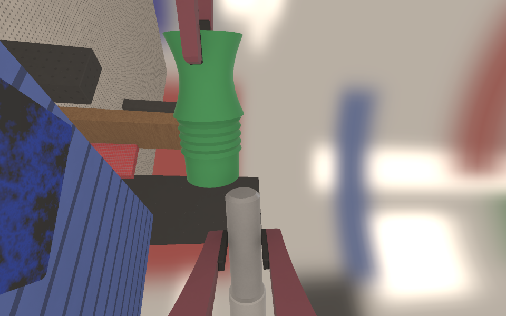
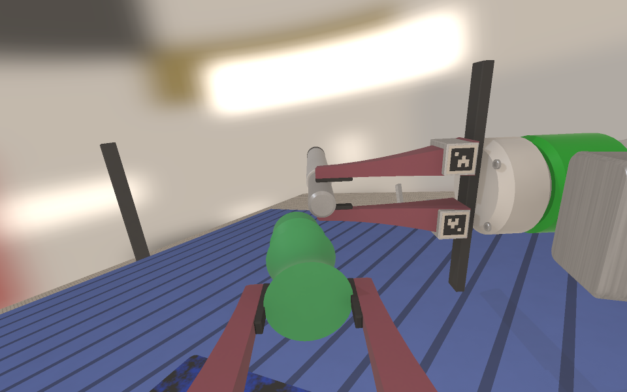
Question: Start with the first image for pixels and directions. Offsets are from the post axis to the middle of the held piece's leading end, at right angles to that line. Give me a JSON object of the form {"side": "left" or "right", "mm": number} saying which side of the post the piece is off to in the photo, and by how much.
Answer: {"side": "left", "mm": 12}
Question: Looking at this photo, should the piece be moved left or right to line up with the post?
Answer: It should be moved right.
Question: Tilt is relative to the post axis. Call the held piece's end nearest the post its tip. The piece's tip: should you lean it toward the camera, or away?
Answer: toward
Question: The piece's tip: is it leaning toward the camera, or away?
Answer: away
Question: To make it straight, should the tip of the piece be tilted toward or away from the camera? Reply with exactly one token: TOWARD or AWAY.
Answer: TOWARD
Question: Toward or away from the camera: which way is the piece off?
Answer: Away from the camera
